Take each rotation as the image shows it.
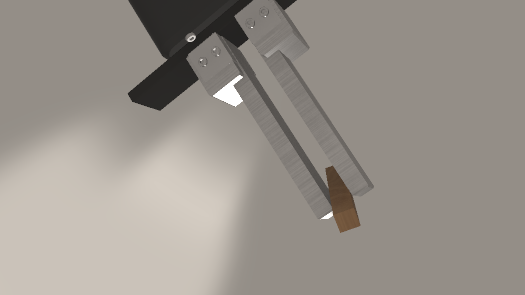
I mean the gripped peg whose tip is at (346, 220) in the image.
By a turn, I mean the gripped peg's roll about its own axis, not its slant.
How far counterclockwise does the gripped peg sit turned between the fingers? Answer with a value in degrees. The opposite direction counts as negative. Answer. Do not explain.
-16
